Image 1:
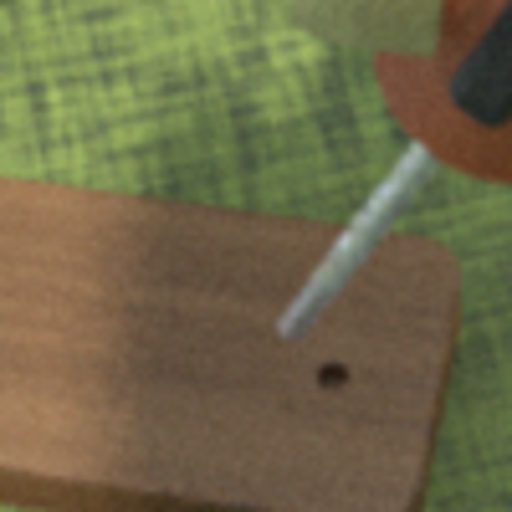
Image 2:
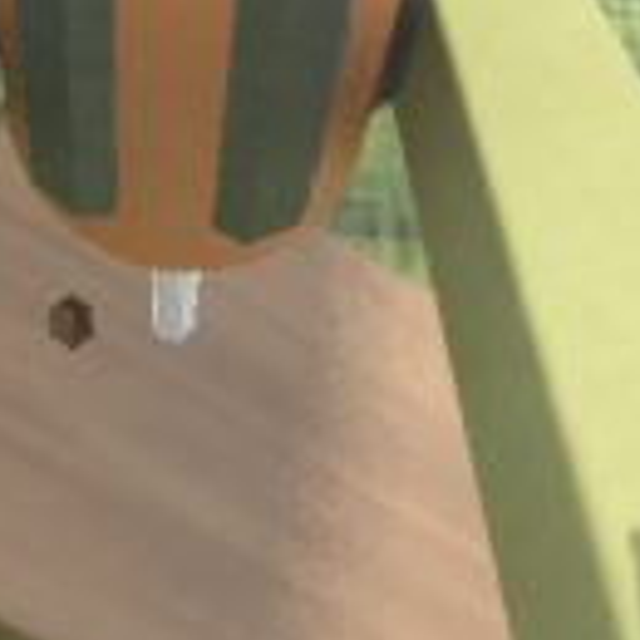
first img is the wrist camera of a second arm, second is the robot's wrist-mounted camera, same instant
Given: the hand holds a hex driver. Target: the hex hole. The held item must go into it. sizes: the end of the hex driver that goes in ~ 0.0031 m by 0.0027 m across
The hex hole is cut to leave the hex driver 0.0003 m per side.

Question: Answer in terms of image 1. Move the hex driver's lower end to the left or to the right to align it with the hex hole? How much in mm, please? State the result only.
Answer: Right, 3.9 mm
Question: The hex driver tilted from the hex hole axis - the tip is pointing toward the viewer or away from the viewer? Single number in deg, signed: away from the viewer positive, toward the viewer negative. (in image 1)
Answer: 6
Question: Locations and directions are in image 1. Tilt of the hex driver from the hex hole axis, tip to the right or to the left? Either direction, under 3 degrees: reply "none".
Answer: Left
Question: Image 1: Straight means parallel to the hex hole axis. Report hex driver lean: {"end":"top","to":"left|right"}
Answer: {"end":"top","to":"right"}
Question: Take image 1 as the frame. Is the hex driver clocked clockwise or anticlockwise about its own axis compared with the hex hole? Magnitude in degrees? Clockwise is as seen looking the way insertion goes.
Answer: Unclear from this view: probably between 14 degrees clockwise and 16 degrees anticlockwise. A closer look or another angle would help.
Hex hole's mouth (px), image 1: (333, 375)
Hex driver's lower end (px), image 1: (290, 329)
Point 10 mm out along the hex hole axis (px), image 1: (328, 325)
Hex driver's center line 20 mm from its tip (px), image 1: (365, 232)
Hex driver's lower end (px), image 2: (172, 321)
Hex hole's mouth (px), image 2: (72, 321)
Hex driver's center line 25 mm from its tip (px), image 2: (179, 207)
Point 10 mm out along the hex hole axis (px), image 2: (125, 305)
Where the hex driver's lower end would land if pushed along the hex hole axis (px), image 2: (118, 335)
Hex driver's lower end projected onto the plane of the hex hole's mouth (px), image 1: (297, 377)
